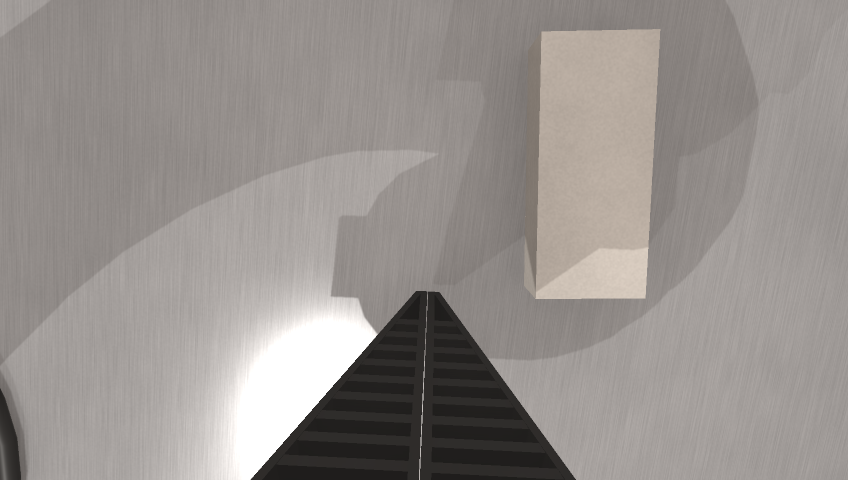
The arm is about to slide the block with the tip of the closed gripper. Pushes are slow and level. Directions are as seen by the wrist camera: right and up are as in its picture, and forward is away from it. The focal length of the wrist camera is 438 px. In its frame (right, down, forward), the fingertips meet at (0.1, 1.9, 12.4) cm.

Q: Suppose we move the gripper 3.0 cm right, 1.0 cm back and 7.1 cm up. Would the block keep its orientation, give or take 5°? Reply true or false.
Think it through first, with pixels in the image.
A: The push goes from (427, 306) to (543, 40).
In the image, it goes mostly up.
The center of mass is at (585, 170).
The push's line passes left of the center of mass.
Pushing up, left of the center of mass, turns it clockwise.
Answer: false
